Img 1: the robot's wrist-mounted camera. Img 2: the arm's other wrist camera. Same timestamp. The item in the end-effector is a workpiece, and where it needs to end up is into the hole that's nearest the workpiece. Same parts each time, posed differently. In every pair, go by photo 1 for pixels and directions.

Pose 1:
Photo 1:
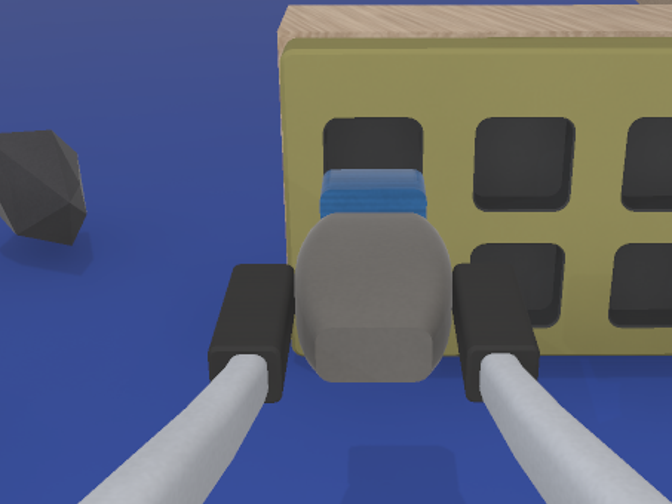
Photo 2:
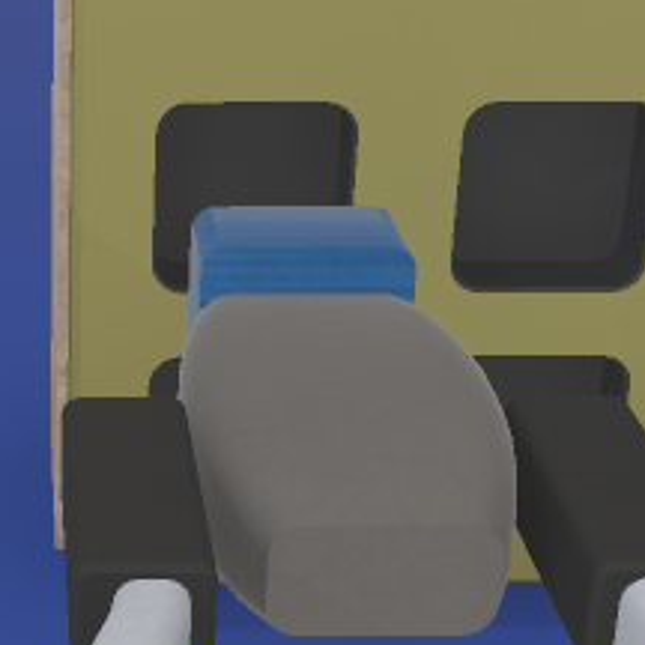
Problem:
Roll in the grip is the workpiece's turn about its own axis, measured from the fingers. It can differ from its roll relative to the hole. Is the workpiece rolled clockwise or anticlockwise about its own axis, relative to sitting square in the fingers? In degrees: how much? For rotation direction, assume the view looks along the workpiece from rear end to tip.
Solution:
0°
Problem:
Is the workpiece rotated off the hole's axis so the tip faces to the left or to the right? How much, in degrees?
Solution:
0°
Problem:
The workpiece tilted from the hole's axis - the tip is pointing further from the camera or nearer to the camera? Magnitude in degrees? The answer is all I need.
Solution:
0°
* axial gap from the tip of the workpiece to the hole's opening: 27.9 mm

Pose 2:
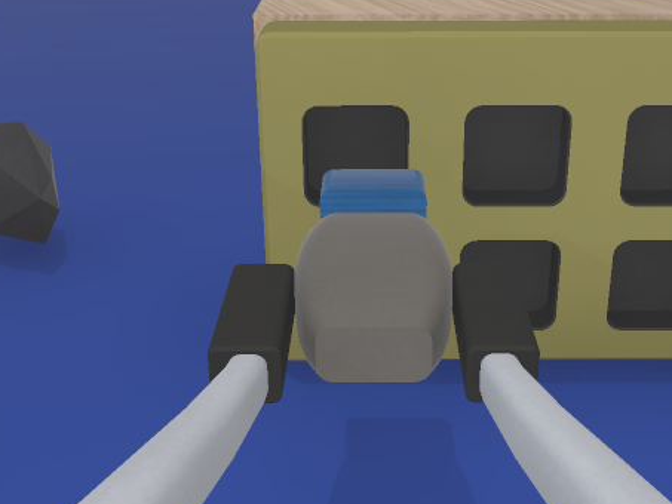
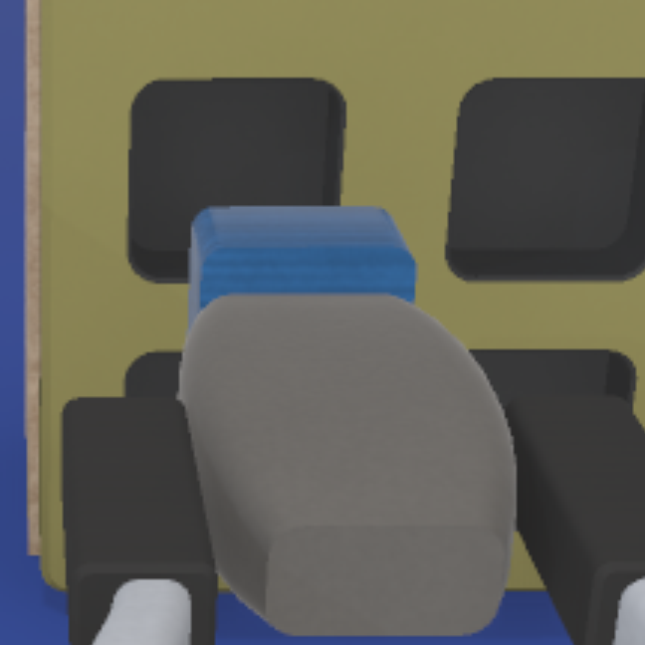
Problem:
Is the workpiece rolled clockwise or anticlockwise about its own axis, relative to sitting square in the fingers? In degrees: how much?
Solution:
0°
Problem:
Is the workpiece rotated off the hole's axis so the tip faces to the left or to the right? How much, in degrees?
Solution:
0°
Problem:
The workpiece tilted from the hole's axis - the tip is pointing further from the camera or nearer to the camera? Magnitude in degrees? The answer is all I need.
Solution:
0°
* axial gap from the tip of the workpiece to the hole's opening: 16.0 mm

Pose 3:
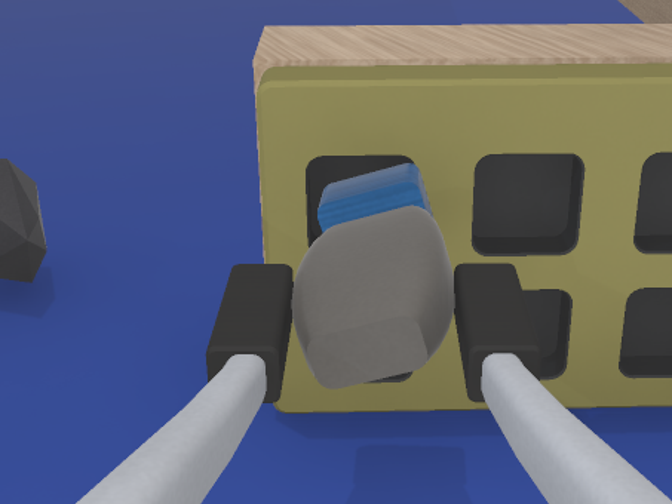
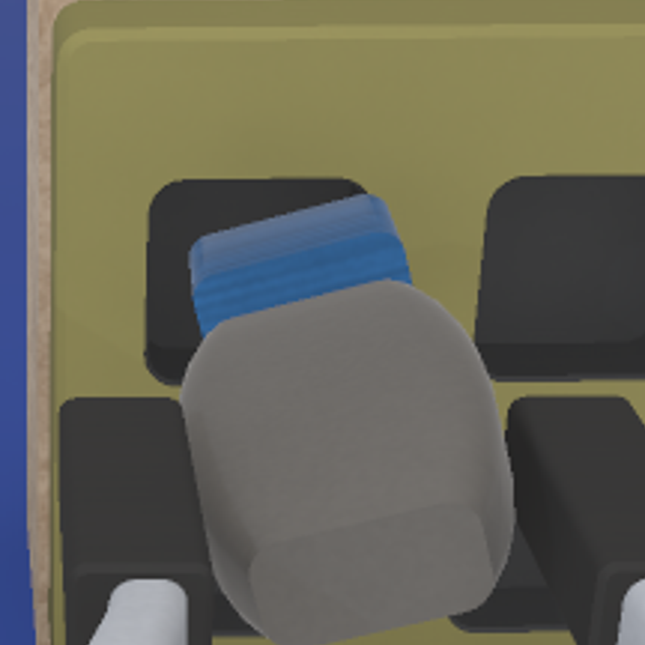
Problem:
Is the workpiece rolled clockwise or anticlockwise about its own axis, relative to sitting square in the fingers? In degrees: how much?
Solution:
anticlockwise, 16°
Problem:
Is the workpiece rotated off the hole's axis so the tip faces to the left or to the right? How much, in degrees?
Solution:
right, 4°
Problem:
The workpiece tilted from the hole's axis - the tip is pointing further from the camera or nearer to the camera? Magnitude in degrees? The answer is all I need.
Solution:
further, 2°
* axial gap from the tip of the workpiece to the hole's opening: 5.5 mm

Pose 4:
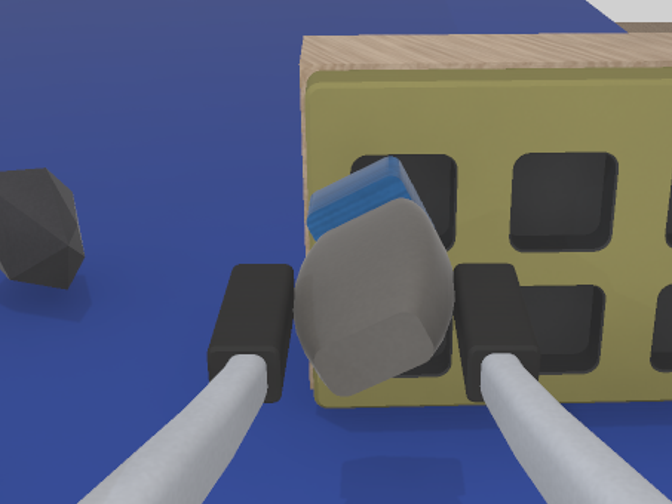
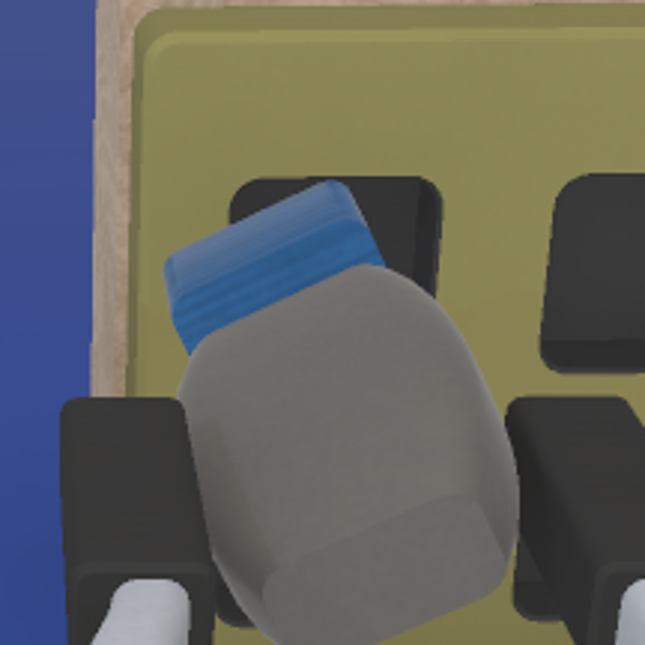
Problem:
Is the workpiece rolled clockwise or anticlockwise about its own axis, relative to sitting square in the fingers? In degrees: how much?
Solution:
anticlockwise, 27°
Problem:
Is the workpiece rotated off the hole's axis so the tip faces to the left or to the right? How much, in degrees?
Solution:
right, 2°
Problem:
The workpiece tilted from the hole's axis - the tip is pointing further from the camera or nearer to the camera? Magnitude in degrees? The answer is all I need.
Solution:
nearer, 1°
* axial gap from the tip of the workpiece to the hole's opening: 12.0 mm

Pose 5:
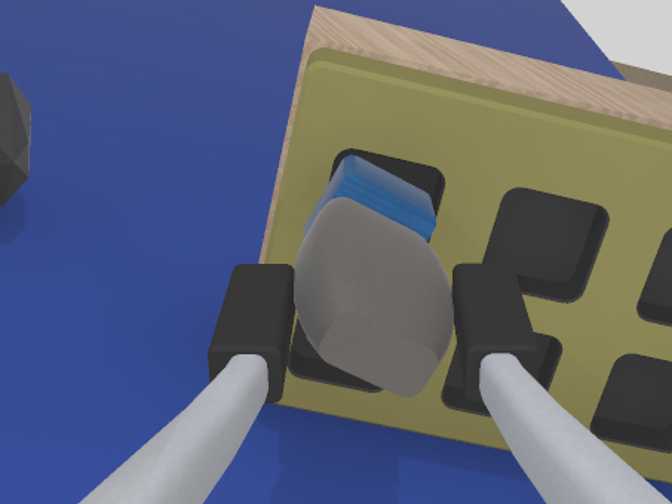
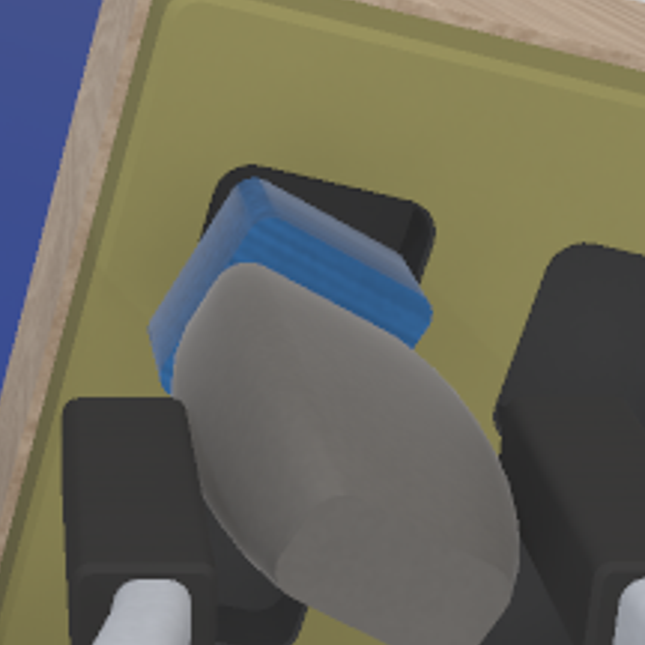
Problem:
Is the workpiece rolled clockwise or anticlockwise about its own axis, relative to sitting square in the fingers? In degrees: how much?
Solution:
clockwise, 29°
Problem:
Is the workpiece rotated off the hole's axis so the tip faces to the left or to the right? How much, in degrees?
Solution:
left, 2°
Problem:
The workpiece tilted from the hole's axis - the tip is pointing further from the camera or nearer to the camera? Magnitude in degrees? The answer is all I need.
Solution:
0°
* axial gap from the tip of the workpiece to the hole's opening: 0.5 mm
